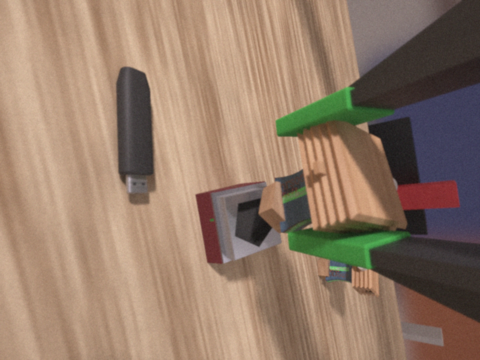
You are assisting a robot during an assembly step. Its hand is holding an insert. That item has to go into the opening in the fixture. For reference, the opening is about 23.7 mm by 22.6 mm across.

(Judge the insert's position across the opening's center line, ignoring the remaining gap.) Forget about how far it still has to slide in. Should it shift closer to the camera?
Yes

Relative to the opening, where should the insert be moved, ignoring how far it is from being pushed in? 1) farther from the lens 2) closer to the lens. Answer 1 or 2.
2

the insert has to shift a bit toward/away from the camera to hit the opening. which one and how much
toward, 4.7 mm

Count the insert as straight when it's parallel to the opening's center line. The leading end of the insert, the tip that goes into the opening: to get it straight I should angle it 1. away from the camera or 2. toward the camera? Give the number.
1

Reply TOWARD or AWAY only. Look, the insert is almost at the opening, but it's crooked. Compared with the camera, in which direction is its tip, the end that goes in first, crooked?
TOWARD

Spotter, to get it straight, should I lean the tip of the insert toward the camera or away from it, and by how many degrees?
Away from the camera, 4°

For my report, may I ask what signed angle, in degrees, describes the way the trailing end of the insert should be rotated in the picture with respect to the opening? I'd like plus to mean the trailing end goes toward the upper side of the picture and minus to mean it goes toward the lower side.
-18°

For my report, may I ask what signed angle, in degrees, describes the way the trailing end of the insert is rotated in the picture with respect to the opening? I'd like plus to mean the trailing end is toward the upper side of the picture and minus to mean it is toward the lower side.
+18°

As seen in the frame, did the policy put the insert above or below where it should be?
Above

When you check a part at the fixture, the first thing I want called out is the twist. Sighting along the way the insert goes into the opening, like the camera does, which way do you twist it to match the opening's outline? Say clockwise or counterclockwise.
counterclockwise
